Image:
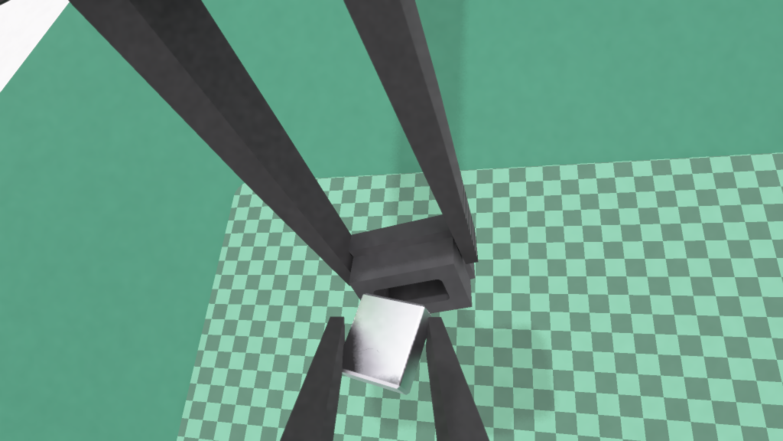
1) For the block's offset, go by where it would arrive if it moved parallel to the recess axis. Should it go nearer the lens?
No
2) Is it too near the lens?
Yes
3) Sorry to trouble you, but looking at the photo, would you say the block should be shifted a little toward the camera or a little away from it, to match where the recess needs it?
away
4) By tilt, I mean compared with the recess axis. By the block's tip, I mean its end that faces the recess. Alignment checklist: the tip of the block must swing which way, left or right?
left
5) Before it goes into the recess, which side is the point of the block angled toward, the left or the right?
It's angled toward the right.
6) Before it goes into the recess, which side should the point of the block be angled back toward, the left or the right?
It should be angled back toward the left.
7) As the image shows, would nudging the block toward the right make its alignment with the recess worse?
No
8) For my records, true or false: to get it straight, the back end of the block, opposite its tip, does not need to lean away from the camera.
True
